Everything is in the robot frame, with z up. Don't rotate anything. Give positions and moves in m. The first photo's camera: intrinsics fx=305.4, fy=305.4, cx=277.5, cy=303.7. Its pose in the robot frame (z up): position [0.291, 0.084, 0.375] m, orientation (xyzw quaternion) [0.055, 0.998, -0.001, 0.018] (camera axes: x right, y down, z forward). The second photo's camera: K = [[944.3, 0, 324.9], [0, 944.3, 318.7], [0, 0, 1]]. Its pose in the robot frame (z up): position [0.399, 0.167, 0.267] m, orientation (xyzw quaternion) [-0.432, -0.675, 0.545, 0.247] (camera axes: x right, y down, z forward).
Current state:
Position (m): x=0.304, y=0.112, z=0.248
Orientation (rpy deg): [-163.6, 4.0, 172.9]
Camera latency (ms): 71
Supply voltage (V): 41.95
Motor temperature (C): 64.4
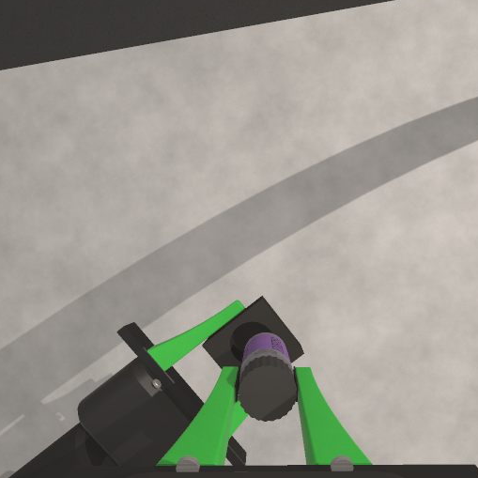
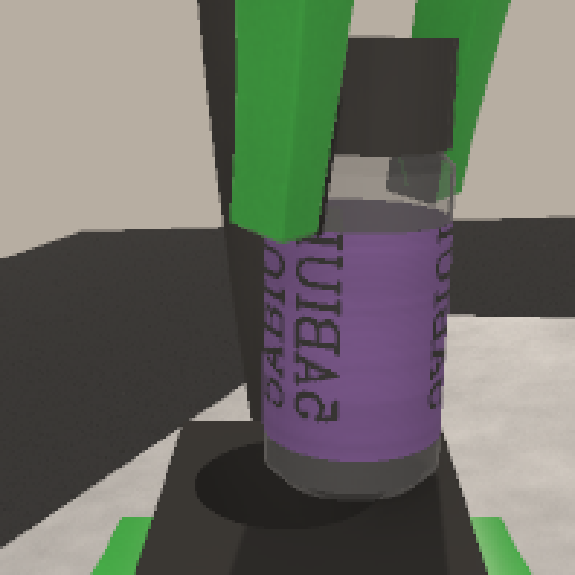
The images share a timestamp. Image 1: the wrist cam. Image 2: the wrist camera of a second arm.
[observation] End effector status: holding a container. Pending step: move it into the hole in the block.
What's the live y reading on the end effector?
0.112 m

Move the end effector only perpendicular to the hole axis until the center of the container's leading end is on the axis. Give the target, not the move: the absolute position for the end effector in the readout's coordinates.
x=0.310, y=0.107, z=0.249
